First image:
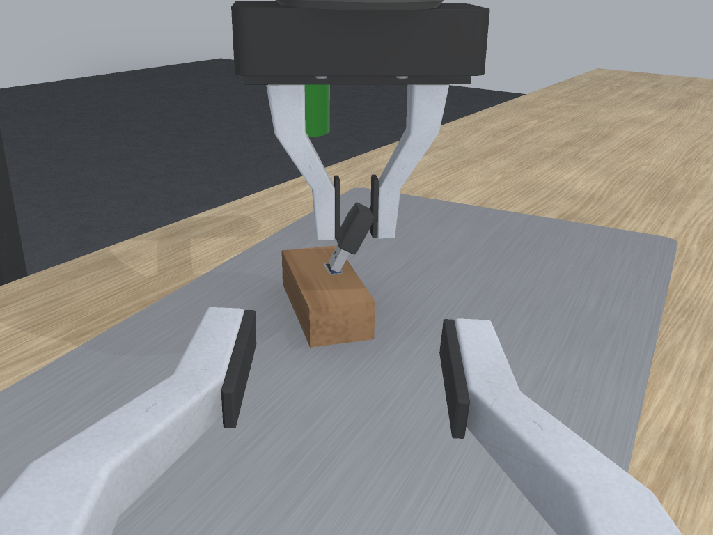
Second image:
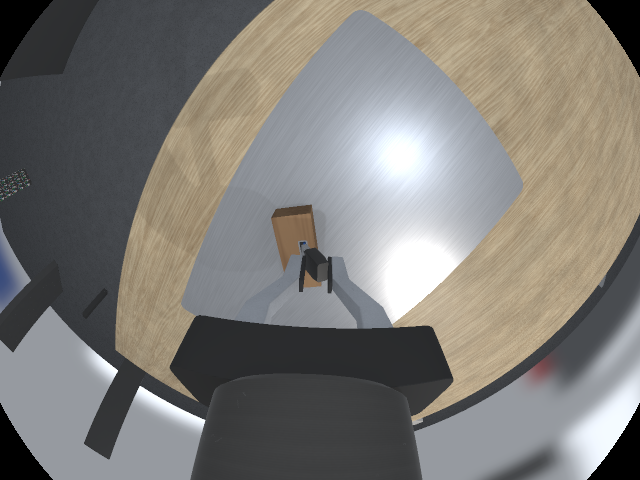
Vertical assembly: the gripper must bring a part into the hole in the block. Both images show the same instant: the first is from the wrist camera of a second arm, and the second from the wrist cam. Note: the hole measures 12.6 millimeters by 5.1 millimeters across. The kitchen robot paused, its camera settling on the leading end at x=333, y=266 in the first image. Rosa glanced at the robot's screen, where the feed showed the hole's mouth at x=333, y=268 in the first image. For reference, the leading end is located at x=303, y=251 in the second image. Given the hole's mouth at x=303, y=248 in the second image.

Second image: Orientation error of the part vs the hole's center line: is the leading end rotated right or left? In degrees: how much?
left, 27°

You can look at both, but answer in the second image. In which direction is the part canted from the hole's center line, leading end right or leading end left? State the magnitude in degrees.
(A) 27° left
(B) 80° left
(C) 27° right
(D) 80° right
A

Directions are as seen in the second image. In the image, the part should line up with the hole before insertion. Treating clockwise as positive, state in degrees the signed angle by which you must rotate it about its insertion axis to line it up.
-10°

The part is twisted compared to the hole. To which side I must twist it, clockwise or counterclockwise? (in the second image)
Counterclockwise

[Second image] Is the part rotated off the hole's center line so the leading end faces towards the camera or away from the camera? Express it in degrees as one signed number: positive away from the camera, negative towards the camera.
6

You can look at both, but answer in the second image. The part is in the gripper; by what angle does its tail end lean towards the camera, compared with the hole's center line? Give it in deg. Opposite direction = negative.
6
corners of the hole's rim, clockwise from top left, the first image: x=325, y=263, x=335, y=262, x=341, y=272, x=331, y=273
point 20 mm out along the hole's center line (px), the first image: x=333, y=230
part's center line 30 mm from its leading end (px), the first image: x=362, y=213
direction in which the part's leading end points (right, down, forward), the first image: [-0.46, 0.85, 0.26]
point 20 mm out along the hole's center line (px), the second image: x=301, y=263
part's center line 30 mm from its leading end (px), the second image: x=321, y=270
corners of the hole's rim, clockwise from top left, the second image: x=299, y=242, x=305, y=241, x=308, y=255, x=301, y=255
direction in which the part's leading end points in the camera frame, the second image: [-0.45, -0.40, 0.80]
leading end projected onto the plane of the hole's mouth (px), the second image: x=304, y=250
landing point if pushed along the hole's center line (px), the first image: x=333, y=269

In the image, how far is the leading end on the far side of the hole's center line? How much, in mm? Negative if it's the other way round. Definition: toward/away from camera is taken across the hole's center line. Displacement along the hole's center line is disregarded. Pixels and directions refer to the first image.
-1
